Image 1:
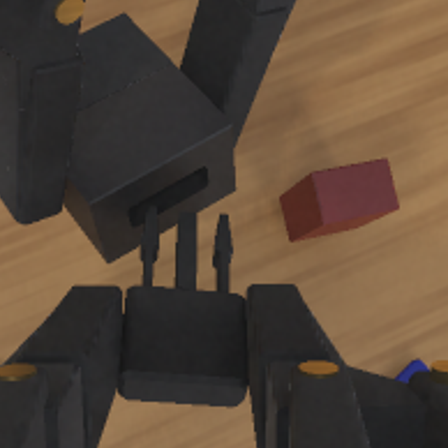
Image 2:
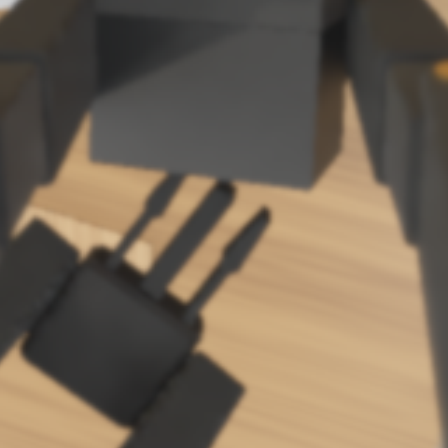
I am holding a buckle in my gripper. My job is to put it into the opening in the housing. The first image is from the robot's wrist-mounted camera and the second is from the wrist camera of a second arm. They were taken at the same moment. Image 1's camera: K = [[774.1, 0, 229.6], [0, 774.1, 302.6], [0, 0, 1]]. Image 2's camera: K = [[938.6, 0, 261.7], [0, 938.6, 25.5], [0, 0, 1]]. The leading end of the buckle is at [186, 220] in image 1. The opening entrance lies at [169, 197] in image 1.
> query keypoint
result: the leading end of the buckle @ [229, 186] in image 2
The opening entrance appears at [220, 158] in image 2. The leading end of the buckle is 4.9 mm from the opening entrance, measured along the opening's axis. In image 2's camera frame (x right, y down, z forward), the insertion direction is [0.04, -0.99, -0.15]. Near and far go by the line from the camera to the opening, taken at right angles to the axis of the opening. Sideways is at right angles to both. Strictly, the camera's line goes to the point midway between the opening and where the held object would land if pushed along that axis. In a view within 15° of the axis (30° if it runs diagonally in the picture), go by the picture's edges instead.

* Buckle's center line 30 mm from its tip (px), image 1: [184, 344]
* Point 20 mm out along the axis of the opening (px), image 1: [227, 265]
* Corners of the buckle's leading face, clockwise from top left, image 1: [148, 205], [228, 214], [224, 233], [145, 226]
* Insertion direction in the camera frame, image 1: [-0.57, -0.69, 0.44]
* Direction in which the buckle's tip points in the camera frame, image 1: [-0.02, -0.79, 0.62]
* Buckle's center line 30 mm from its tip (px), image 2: [113, 335]
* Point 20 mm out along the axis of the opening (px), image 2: [215, 288]
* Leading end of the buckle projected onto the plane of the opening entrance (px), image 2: [230, 153]
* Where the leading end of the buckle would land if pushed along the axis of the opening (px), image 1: [173, 204]
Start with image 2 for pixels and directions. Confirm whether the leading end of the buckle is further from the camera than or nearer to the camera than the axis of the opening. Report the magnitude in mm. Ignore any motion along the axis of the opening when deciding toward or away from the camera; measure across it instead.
Further, 2 mm
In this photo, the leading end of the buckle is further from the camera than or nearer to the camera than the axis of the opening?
Further
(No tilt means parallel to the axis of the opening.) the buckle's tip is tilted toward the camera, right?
yes
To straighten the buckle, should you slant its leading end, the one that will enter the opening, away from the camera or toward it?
away
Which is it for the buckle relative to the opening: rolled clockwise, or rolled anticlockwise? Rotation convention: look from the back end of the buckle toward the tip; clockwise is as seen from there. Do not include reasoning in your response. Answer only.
Clockwise
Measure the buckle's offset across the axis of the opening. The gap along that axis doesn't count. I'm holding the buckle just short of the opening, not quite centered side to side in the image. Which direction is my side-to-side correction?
Leftward.
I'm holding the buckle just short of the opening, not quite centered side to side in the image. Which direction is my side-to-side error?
Rightward.
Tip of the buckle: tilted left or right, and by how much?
Right by 34.1°
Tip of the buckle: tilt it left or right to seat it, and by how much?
Left by 34.1°
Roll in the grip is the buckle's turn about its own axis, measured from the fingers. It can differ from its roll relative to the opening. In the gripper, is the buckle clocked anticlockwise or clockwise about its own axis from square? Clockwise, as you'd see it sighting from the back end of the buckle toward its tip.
Clockwise
